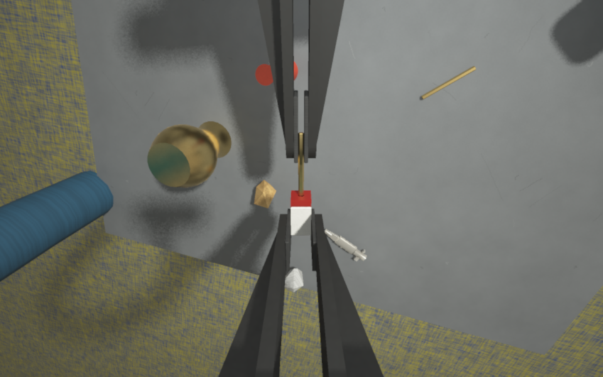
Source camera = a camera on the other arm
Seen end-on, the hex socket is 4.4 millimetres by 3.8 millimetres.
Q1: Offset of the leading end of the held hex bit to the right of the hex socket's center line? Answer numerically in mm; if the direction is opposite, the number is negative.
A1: 0.0
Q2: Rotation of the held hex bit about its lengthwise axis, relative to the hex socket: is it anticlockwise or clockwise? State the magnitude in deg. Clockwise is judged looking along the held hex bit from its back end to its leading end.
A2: Unclear from this view: probably between 48.0° clockwise and 37.0° anticlockwise. I'd look again from closer, or from another side.
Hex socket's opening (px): (300, 195)
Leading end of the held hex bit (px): (301, 194)
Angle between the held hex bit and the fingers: 0.2°
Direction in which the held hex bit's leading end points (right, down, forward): [0.00, 0.88, 0.47]
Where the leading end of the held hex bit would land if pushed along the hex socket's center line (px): (301, 195)
